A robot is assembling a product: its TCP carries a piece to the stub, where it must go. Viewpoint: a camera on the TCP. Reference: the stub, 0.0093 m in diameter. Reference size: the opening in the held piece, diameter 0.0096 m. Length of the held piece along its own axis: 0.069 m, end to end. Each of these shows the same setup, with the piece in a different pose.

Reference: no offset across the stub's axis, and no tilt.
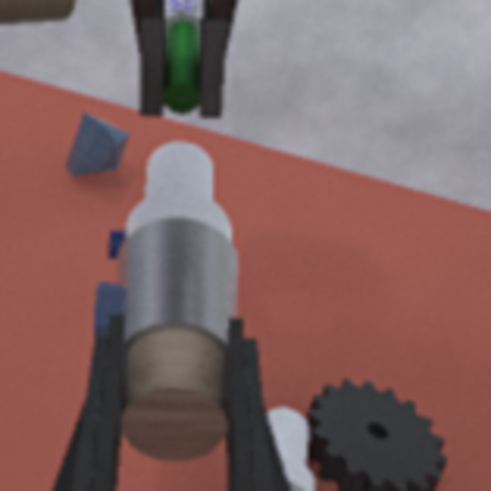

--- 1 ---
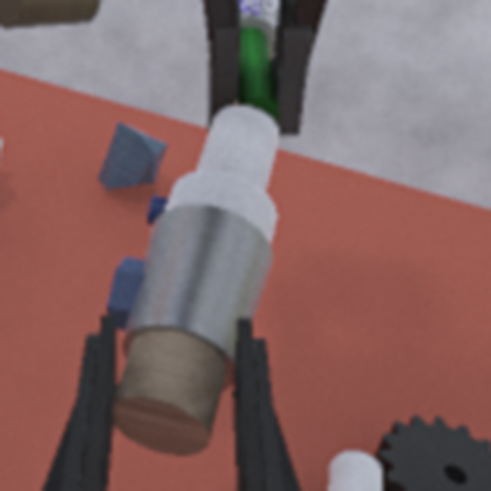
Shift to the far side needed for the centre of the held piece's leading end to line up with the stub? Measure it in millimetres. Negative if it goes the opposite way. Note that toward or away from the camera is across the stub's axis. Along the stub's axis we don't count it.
2.1
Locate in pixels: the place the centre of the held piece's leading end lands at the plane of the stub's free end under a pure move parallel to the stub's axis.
[243, 108]

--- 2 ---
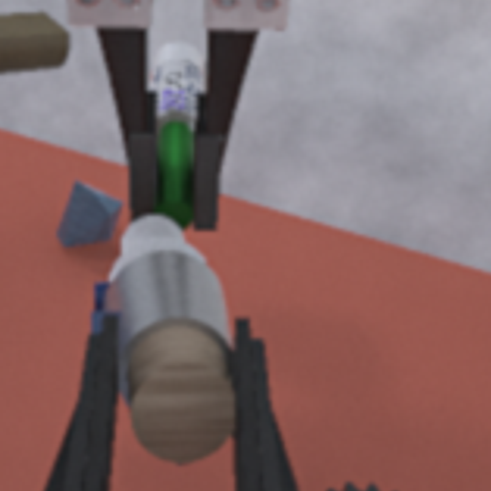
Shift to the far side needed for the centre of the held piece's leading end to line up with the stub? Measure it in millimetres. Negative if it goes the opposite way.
-1.8
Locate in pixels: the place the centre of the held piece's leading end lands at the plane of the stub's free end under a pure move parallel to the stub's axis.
[154, 222]

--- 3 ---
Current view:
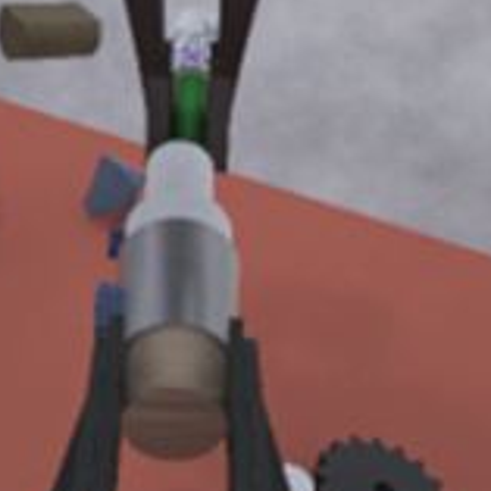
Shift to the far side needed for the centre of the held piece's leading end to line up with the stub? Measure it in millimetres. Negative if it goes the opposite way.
12.5
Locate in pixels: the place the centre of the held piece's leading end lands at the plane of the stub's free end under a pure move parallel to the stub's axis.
[185, 111]

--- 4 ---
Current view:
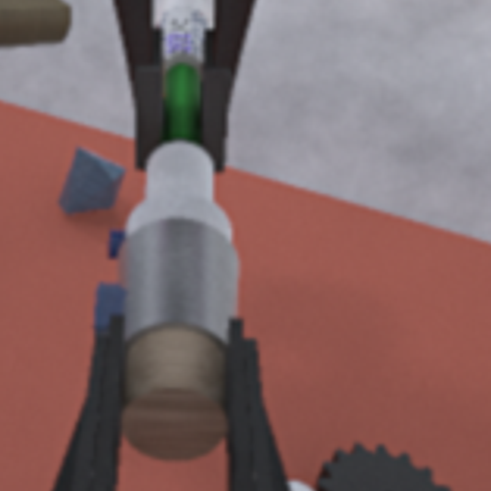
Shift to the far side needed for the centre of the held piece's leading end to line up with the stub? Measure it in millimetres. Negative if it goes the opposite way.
0.0
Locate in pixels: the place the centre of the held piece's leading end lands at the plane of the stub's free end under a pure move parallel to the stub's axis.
[180, 154]

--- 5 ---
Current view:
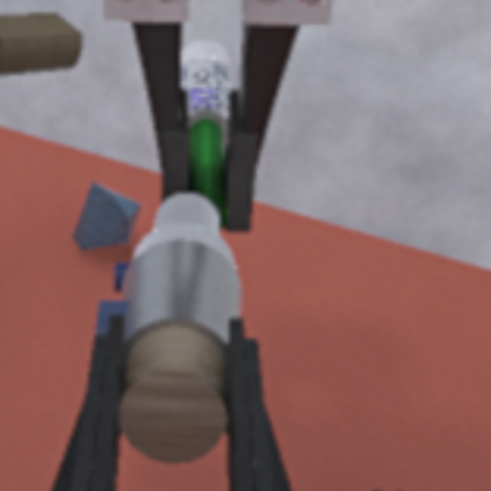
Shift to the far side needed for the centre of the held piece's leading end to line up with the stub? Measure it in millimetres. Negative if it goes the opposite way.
0.2
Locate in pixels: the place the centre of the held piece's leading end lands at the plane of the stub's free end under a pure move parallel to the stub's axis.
[187, 217]

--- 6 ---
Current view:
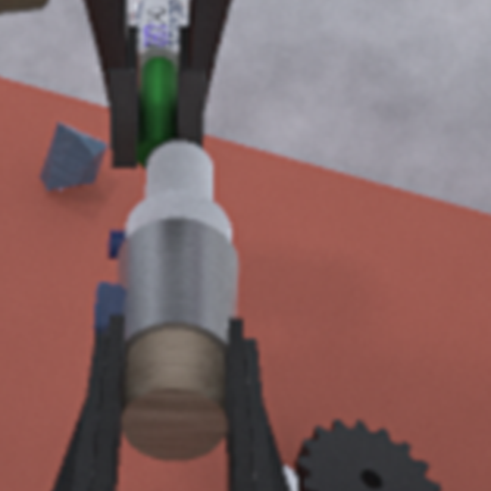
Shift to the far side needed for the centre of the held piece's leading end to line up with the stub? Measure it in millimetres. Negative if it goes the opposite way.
-1.0
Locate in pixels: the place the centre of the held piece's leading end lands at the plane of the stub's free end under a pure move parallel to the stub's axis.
[179, 159]

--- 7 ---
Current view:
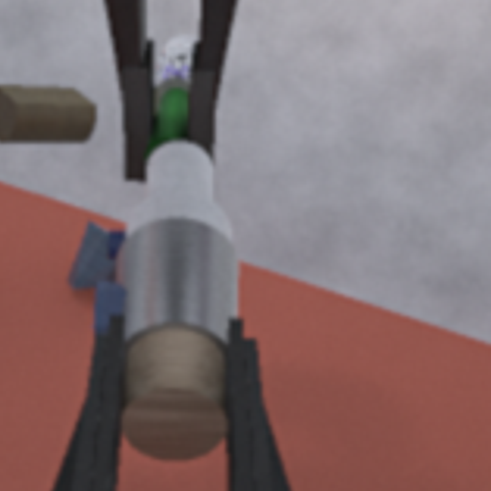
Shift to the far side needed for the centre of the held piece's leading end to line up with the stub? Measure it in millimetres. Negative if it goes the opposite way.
2.3
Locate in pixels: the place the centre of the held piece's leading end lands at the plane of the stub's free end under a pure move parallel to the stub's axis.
[182, 151]
